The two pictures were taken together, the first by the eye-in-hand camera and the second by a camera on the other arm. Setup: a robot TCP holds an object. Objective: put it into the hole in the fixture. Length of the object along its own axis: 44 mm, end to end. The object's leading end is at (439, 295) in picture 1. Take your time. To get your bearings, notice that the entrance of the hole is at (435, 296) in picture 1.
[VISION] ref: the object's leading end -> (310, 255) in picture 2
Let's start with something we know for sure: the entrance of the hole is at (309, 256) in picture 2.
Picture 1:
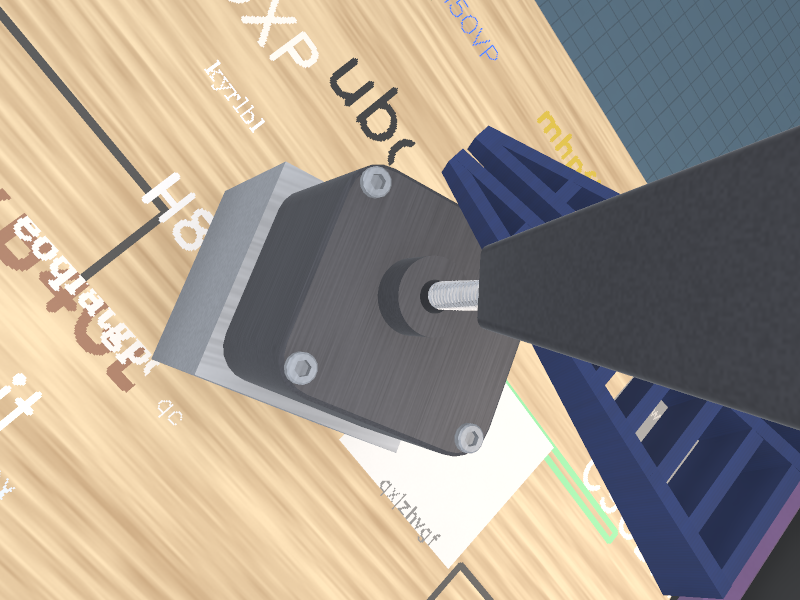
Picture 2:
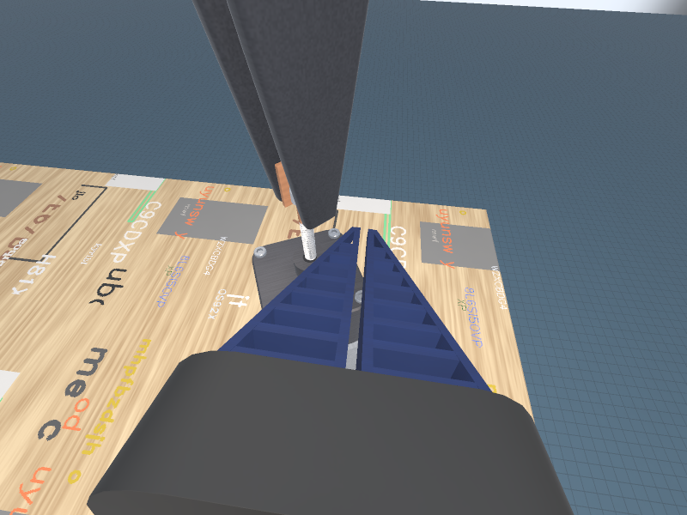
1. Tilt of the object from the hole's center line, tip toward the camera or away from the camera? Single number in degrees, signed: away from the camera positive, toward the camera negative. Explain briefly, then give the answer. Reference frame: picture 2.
If it were straight, the object would be seen about 37° from end-on
It's seen about 36° from end-on
Its rear end leans 37 - 36 = 1° toward the camera, so its tip points away from the camera
Answer: 1
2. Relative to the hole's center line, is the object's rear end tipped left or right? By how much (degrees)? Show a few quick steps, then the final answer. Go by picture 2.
Tip at (310, 255)
20 mm back along its center line: (307, 229)
If it were straight, that would be at (307, 229)
The difference has a component of 0.2 px left
At about 2.25 px/mm, that's 0.2 / 2.25 = 0.1 mm
Its rear end leans asin(0.1 / 20) = 0° that way
Answer: 0°
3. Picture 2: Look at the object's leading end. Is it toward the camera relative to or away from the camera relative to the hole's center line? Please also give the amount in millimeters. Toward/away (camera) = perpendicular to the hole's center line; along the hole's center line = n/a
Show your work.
Picture 2: tip at (310, 255), hole at (309, 256)
Picture 1: tip at (439, 295), hole at (435, 296)
Let g be the gap along the axis, d the offset away from picture 2's camera, and s the offset to the right in picture 2
s ≈ 0.5 mm
In picture 2 it looks 0.4 mm out along the axis: 0.59 g + 0.8 d = 0.4
In picture 1 it looks 1.0 mm out along the axis: 0.48 g - 0.73 d + 0.49 s = 1.0
Solving: g = 1.1 mm, d = -0.3 mm
Answer: 0.3 mm toward
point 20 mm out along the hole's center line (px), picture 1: (486, 295)
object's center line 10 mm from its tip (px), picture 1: (464, 295)
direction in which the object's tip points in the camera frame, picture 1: [-0.45, 0.00, 0.89]
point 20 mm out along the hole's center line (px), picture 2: (306, 230)
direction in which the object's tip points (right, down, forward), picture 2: [-0.01, 0.58, 0.82]
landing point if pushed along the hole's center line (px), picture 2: (310, 257)
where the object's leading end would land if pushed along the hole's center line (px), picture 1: (437, 295)
